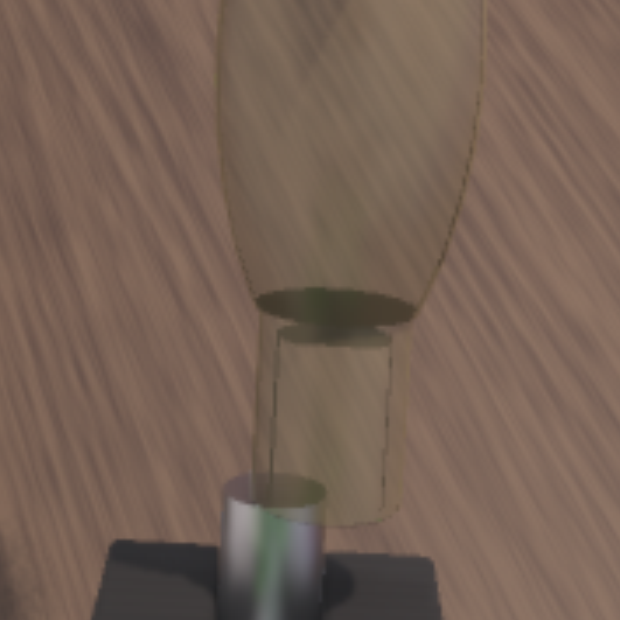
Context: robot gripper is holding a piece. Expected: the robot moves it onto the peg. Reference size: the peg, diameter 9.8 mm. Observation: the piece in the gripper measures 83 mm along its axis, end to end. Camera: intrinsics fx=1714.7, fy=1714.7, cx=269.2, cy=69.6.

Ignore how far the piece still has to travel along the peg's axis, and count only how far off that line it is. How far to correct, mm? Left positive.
5 mm
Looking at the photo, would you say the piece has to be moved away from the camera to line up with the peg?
Yes
